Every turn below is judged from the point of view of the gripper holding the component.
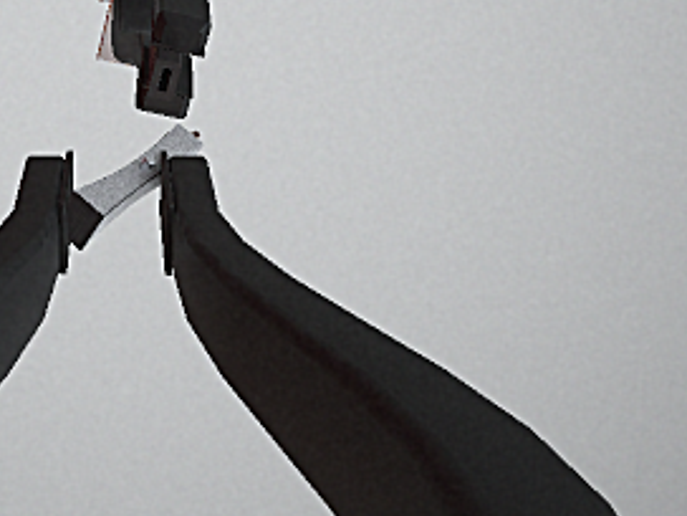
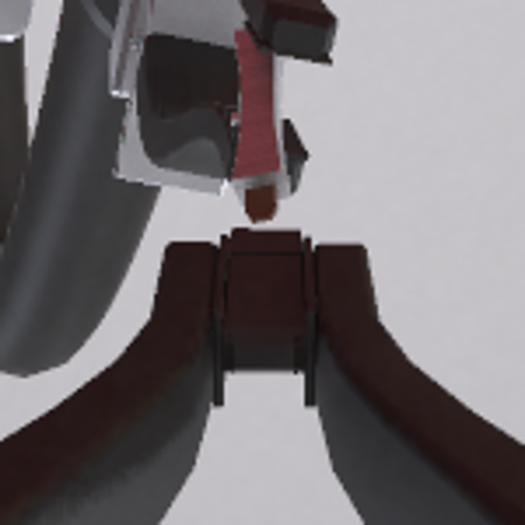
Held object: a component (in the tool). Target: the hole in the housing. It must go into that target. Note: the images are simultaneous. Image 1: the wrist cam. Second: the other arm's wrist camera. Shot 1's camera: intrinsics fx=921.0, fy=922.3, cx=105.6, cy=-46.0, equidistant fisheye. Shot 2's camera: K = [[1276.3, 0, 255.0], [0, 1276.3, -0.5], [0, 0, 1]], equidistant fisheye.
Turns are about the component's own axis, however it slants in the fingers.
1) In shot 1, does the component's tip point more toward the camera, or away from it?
Away

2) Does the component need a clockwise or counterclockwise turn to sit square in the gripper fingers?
Counterclockwise

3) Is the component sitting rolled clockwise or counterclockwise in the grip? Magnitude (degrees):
Clockwise, 31°
